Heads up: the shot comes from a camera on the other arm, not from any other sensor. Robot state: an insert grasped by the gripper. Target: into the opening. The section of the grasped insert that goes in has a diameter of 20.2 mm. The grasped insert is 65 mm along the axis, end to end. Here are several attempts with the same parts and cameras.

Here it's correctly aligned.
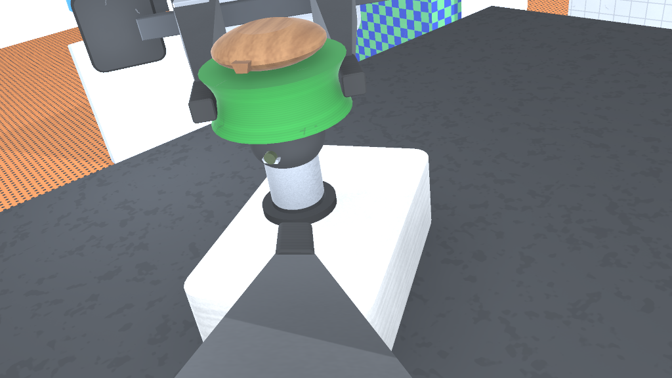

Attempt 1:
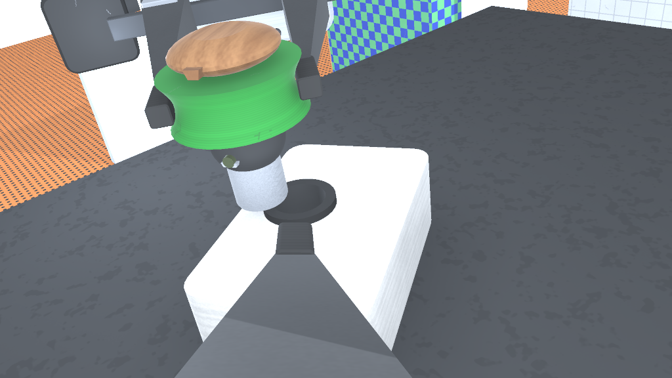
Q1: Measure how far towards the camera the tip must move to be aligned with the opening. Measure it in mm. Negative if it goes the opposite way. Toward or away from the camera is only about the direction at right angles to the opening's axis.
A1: +3.7
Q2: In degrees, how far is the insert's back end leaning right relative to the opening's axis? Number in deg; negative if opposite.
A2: -1
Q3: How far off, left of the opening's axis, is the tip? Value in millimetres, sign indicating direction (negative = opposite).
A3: +13.4
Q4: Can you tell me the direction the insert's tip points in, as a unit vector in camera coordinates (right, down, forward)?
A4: [0.14, 0.83, 0.54]

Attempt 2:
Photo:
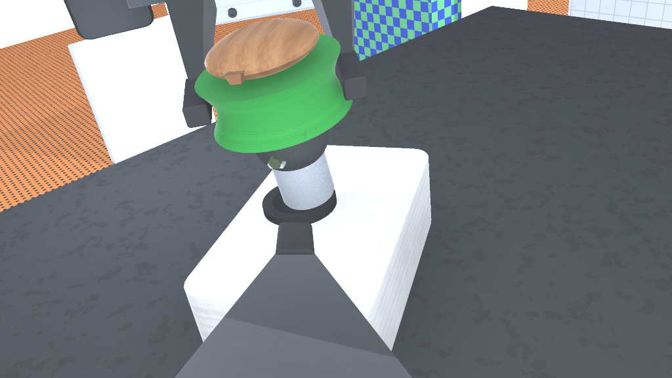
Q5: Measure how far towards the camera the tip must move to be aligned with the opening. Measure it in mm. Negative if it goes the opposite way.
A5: -0.6
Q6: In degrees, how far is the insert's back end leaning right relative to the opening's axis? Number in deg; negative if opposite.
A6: -6
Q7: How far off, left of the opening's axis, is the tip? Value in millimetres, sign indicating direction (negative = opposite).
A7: -4.2
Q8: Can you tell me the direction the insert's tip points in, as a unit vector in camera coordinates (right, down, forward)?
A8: [0.23, 0.80, 0.56]

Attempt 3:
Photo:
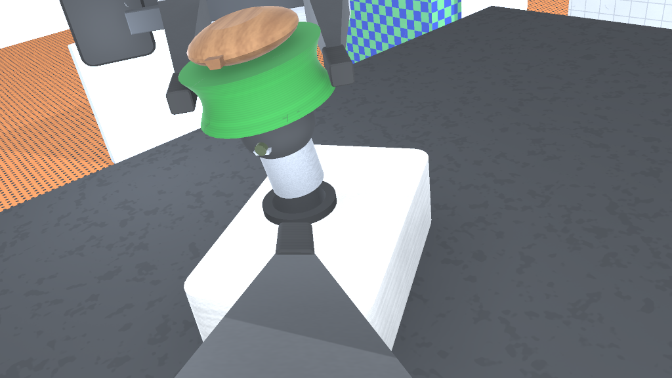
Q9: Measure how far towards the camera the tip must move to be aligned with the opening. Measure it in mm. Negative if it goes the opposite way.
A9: +1.9
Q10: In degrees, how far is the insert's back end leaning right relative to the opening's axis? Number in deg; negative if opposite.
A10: -9
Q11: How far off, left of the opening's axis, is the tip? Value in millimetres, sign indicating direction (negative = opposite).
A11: -1.2
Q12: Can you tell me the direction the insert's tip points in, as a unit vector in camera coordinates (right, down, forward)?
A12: [0.27, 0.81, 0.53]

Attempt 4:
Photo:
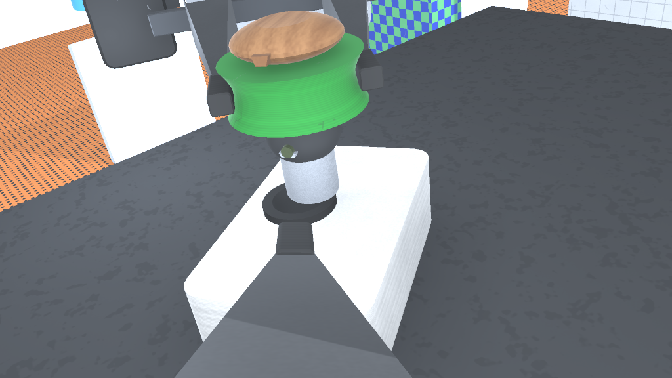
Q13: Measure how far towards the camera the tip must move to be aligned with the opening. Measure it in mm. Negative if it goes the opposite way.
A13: +0.4
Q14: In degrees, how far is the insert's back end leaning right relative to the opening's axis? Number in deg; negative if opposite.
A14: 0
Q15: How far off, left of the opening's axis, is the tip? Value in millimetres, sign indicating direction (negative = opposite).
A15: -6.1
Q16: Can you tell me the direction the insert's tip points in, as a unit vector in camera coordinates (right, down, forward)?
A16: [0.13, 0.84, 0.52]

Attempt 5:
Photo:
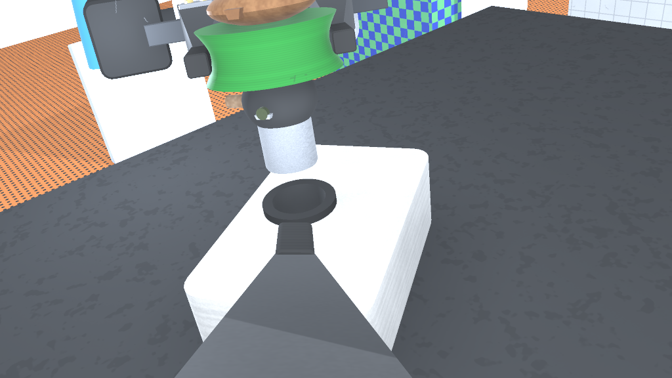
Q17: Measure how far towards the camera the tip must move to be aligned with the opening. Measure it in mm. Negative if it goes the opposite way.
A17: +7.2
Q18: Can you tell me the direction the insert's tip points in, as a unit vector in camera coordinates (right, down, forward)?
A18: [0.14, 0.91, 0.40]

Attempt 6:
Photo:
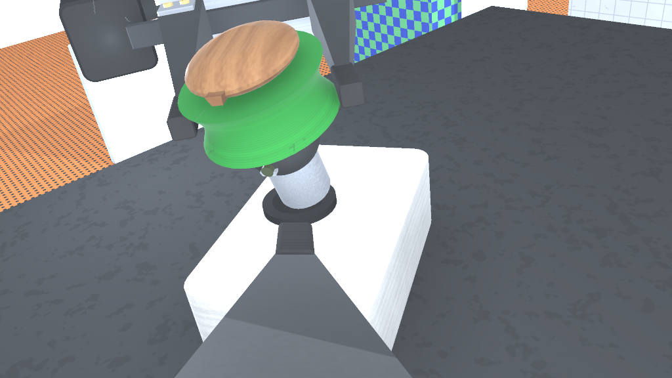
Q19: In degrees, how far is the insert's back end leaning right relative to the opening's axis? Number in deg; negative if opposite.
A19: -12
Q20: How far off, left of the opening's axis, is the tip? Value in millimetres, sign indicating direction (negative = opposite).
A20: -3.3
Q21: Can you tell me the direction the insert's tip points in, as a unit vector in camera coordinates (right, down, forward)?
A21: [0.30, 0.69, 0.65]

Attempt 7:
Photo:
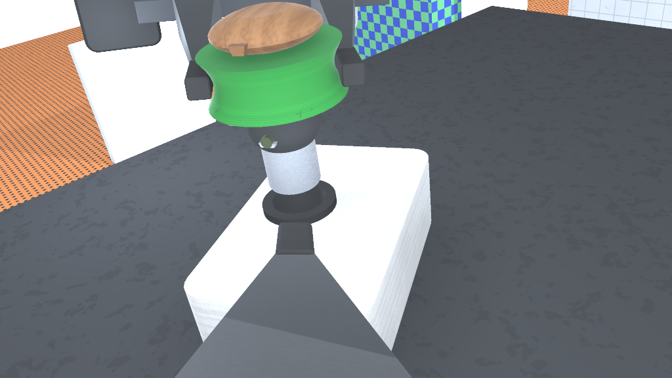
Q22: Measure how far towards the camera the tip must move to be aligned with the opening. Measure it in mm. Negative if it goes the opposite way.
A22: +4.3
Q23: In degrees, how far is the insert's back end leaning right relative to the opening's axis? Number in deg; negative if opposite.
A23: 0
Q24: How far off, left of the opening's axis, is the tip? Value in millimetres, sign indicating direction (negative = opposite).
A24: +0.2
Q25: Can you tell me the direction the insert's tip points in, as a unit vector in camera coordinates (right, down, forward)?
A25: [0.13, 0.84, 0.52]
